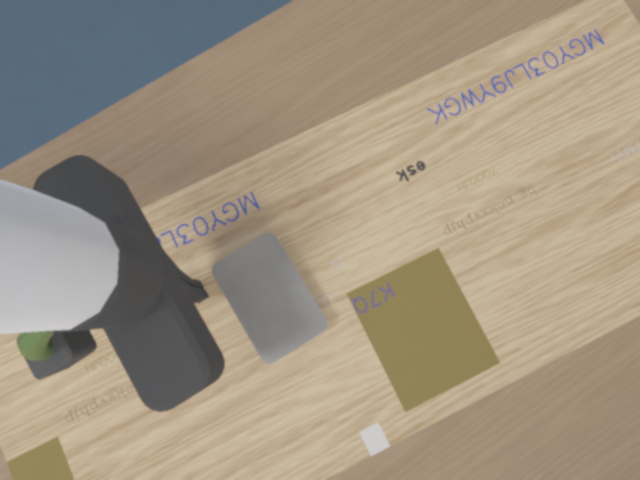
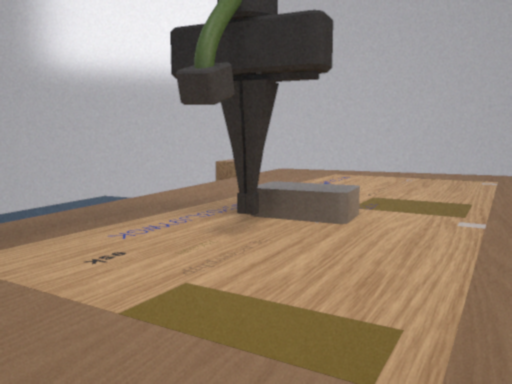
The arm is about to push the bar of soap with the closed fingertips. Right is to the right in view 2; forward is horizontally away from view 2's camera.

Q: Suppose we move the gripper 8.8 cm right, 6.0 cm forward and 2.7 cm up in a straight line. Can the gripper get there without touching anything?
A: No
